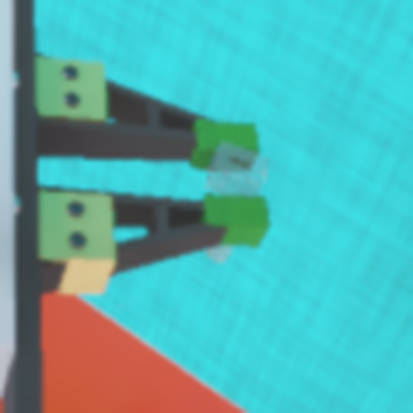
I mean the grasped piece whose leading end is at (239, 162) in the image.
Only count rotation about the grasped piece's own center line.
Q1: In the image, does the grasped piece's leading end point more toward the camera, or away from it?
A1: Toward
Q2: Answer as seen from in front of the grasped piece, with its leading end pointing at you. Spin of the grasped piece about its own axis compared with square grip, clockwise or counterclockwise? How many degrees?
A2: Clockwise, 25°
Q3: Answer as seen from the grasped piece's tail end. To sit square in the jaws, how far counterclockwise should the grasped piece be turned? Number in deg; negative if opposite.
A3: -25
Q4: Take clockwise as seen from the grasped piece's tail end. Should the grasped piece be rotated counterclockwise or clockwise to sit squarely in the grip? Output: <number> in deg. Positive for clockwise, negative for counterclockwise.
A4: 25
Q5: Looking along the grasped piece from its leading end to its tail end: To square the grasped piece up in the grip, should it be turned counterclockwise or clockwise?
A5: Counterclockwise
